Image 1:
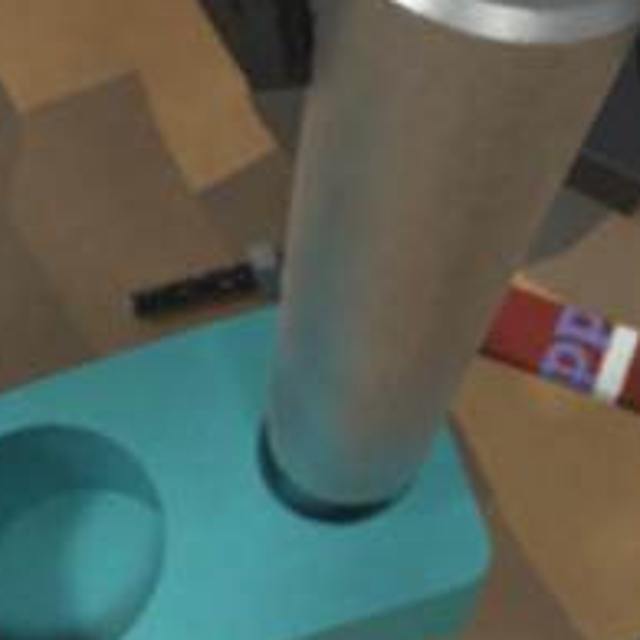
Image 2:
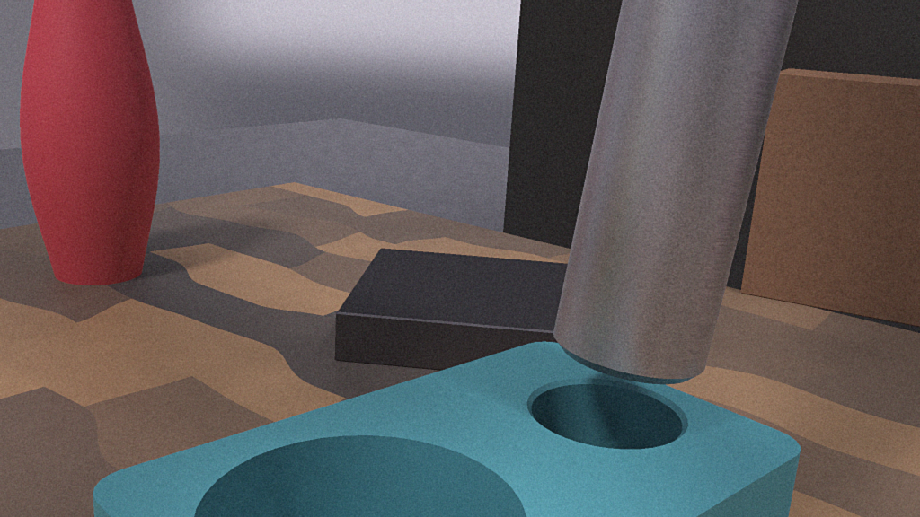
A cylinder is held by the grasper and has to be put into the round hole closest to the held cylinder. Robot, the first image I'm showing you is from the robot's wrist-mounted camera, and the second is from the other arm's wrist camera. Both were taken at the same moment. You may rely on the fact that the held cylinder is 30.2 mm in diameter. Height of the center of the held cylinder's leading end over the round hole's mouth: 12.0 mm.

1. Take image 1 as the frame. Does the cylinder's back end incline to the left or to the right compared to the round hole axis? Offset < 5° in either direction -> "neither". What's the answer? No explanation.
Right
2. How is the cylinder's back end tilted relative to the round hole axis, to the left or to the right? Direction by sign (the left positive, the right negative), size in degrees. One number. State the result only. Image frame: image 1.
-7
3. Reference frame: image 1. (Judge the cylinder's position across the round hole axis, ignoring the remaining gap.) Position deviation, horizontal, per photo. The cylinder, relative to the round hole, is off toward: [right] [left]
Right
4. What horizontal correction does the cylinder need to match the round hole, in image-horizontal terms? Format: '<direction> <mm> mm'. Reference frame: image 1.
left 2 mm
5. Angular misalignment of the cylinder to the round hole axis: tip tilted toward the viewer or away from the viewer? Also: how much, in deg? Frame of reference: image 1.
Away, 1°
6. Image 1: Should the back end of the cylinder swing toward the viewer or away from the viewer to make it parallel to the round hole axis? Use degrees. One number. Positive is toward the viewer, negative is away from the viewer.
-1
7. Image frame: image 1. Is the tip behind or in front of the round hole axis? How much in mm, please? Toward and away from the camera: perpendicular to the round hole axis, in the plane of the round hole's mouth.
In front, 2 mm
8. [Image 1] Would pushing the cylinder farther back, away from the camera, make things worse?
No
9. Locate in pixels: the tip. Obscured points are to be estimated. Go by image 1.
(349, 430)
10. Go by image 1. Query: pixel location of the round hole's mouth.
(339, 447)
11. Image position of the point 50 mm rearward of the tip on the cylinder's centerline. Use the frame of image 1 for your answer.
(387, 295)
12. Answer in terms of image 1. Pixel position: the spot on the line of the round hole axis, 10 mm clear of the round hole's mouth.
(338, 426)
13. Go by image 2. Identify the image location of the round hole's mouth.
(606, 410)
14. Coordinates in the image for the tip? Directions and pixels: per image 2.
(626, 357)
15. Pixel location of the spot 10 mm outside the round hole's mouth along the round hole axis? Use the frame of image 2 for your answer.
(611, 365)
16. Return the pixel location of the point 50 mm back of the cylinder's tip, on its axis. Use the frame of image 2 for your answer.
(683, 107)
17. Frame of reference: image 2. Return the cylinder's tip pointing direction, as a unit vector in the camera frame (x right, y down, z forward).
[-0.17, 0.96, 0.24]
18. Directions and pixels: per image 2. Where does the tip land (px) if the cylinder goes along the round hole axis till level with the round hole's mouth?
(619, 412)
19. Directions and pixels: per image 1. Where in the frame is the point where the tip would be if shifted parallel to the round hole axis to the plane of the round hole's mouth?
(349, 455)
